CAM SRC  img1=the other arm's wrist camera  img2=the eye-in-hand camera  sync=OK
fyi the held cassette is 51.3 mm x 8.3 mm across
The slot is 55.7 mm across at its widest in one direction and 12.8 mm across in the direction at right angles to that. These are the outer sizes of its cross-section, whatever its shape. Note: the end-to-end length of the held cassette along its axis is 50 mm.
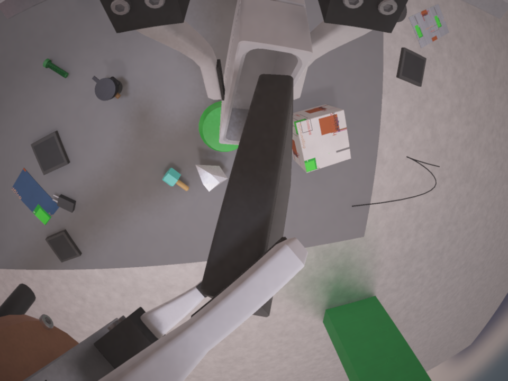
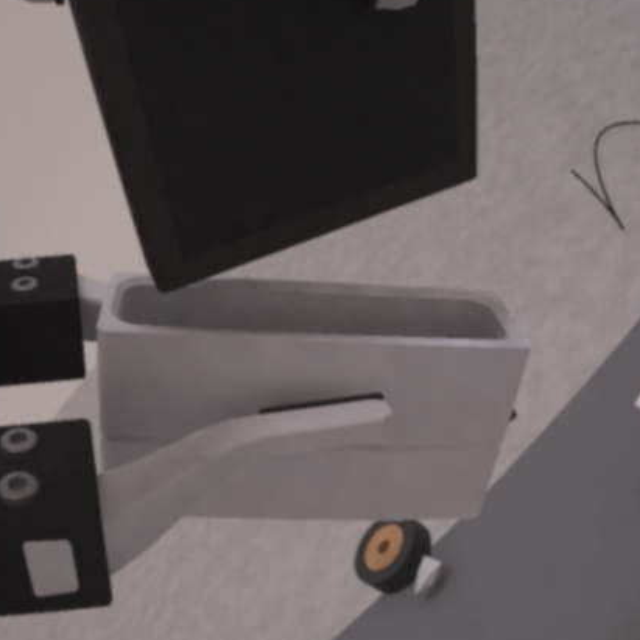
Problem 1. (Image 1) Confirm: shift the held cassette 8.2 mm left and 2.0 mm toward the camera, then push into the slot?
No. Tilt the held cassette's tail end 10 deg right and 17 deg away from the camera, pivoting on its leading end. Twist it 18 deg clockwise, as seen from its tail end. Then make that move, and guide it straight in.

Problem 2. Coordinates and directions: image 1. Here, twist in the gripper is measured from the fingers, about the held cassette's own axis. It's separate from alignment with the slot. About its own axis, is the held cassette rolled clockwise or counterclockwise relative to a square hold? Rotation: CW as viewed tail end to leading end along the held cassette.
counterclockwise

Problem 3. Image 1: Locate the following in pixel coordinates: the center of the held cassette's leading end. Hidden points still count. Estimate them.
(279, 141)

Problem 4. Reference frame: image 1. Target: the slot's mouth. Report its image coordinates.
(252, 110)

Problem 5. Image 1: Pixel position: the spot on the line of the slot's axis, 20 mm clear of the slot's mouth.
(251, 171)

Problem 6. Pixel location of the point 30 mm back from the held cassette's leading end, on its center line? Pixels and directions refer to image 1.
(262, 233)

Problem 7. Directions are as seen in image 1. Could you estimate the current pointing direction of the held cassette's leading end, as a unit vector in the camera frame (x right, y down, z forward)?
[0.19, -0.86, 0.47]

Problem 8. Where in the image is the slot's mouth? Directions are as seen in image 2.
(317, 307)

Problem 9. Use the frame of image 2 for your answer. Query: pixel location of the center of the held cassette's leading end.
(318, 220)

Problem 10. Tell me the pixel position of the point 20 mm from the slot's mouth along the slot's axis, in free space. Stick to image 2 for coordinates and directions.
(334, 172)

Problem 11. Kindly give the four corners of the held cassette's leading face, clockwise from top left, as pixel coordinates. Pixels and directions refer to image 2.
(151, 266), (449, 159), (474, 179), (164, 294)

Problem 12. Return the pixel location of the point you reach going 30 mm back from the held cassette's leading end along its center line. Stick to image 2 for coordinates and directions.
(292, 29)

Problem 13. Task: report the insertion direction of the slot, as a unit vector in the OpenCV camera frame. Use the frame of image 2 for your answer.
[-0.07, 0.90, 0.44]

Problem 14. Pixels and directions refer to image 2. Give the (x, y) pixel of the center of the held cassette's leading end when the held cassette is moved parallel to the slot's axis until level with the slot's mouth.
(311, 281)

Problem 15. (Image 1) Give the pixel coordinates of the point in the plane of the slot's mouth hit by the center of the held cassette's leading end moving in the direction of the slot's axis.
(278, 113)

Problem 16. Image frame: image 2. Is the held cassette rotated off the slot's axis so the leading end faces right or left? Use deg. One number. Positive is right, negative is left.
11

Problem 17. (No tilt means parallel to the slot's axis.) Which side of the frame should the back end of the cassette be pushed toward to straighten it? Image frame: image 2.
Right

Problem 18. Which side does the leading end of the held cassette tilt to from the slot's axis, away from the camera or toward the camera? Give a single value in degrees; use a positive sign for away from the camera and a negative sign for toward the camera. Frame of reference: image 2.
16

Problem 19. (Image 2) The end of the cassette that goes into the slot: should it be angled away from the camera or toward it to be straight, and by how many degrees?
Toward the camera, 16°
